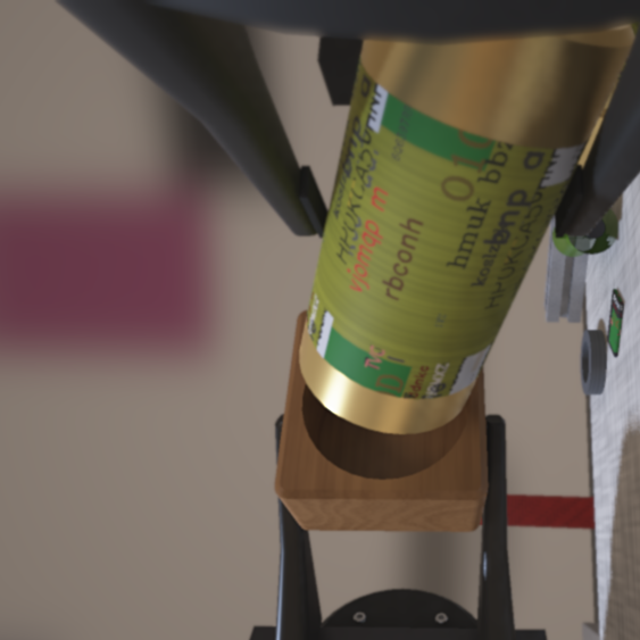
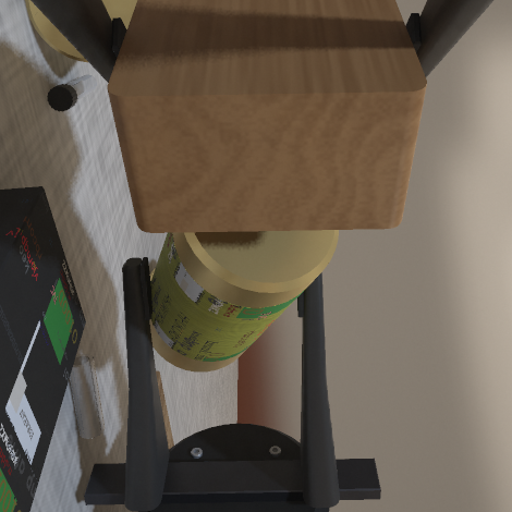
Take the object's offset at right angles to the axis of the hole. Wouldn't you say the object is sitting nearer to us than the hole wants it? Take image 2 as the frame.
Yes

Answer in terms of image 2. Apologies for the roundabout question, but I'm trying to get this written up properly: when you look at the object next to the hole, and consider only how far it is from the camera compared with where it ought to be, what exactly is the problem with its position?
It's too close to the camera

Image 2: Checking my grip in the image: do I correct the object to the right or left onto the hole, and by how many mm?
Right, 1.1 mm

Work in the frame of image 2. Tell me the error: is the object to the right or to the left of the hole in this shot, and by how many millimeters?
To the left, 1.1 millimeters

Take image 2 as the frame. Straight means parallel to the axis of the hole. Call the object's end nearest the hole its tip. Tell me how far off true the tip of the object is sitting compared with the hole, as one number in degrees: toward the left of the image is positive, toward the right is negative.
-16°

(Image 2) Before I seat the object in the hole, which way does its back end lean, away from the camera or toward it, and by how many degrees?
Away from the camera, by 19 degrees.

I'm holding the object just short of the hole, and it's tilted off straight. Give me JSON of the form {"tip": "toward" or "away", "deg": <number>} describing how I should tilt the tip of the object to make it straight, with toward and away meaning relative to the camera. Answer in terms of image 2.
{"tip": "away", "deg": 19}

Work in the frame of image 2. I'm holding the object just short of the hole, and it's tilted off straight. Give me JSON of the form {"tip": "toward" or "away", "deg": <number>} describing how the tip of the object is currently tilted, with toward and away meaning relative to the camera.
{"tip": "toward", "deg": 19}
